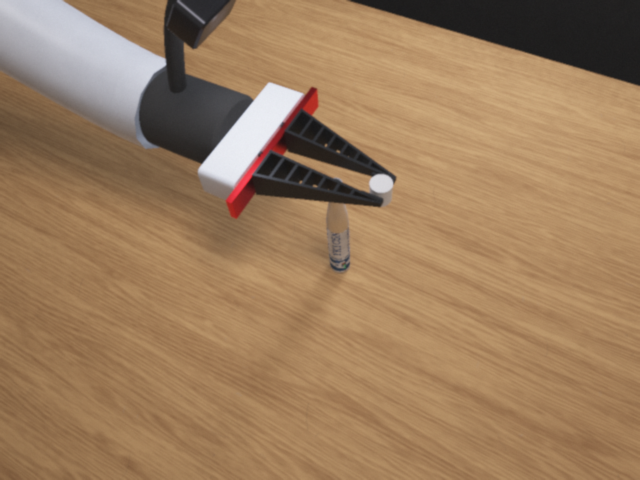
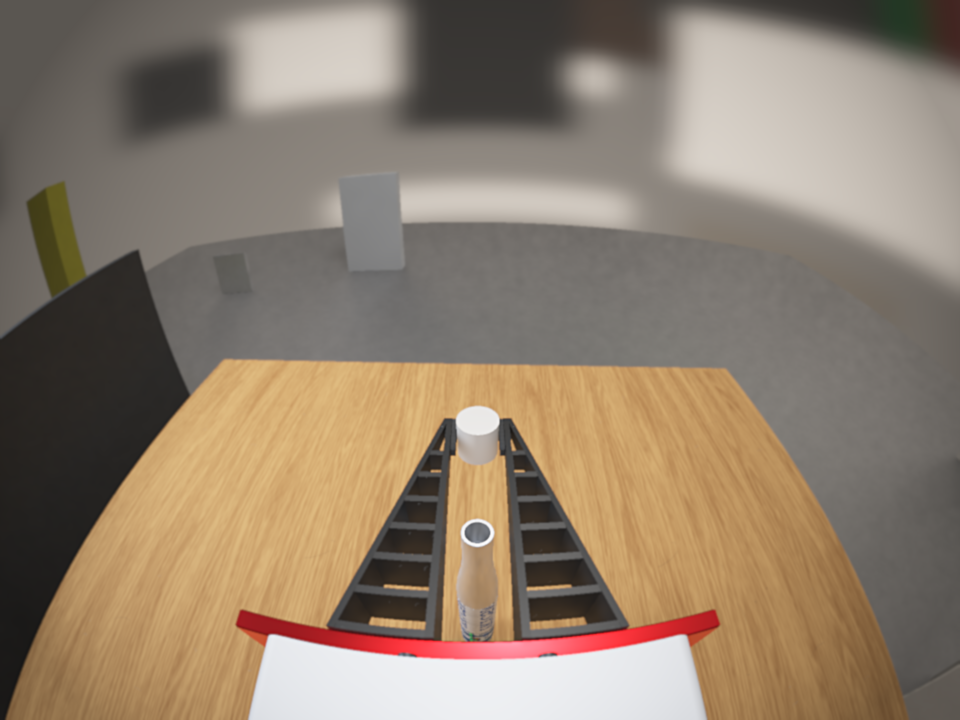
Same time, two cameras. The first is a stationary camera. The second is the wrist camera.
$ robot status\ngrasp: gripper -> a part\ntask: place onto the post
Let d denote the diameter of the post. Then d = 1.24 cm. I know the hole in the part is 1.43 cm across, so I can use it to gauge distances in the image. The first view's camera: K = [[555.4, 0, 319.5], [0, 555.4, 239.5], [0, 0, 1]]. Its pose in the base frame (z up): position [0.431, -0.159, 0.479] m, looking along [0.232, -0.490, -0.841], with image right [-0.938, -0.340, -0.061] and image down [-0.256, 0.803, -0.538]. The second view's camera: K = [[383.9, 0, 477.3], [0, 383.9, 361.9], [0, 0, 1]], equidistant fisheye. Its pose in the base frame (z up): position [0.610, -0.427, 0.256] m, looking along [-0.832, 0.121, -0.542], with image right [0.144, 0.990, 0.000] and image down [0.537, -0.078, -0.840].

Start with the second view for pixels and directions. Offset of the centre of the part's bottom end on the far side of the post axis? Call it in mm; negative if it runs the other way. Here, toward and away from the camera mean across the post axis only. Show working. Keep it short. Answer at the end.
The second view: leading end at (477, 450), post at (477, 532)
The first view: leading end at (380, 198), post at (335, 183)
Let g be the gap along the axis, d the offset away from the second view's camera, and s the offset to the right in the second view
s ≈ 0.2 mm
In the second view it looks 35.6 mm out along the axis: 0.53 g + 0.85 d = 35.6
In the first view it looks -13.3 mm out along the axis: 0.62 g - 0.39 d - 0.68 s = -13.3
Solving: g = 3.7 mm, d = 39.6 mm
=> 39.6
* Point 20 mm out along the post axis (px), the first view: (334, 167)
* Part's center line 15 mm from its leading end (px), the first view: (381, 185)
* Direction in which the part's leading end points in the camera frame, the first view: [0.06, 0.54, 0.84]
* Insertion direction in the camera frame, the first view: [0.06, 0.54, 0.84]
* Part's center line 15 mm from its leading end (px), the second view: (477, 425)
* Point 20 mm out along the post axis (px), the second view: (477, 501)
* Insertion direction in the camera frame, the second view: [0.00, 0.84, 0.54]
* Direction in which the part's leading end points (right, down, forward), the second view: [0.00, 0.84, 0.54]
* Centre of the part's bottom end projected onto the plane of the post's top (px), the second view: (477, 456)
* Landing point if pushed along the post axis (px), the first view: (380, 200)
